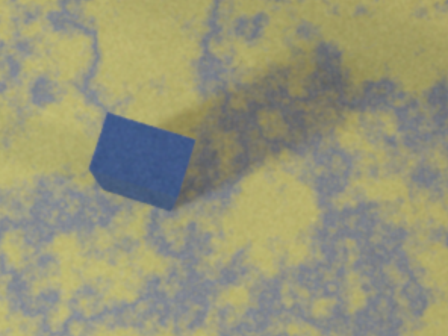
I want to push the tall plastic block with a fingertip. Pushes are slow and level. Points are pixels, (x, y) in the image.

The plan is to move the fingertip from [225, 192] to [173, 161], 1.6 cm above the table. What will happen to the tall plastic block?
It slides, and turns counterclockwise by about 35° (seen from above).
